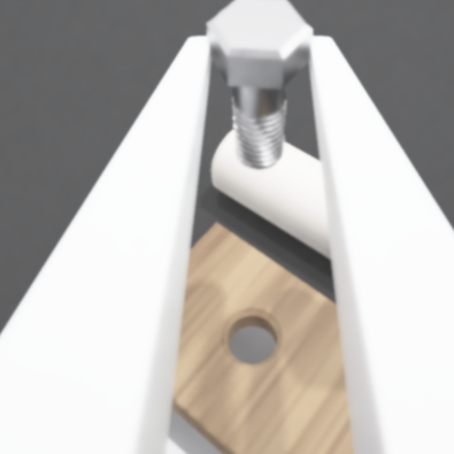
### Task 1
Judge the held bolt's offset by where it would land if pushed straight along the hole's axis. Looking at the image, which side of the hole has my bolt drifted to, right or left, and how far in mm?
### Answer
Right, 1.9 mm
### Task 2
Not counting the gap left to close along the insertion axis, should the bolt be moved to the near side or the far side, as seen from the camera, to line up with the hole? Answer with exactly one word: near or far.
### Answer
near
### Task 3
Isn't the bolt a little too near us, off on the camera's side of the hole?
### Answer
No
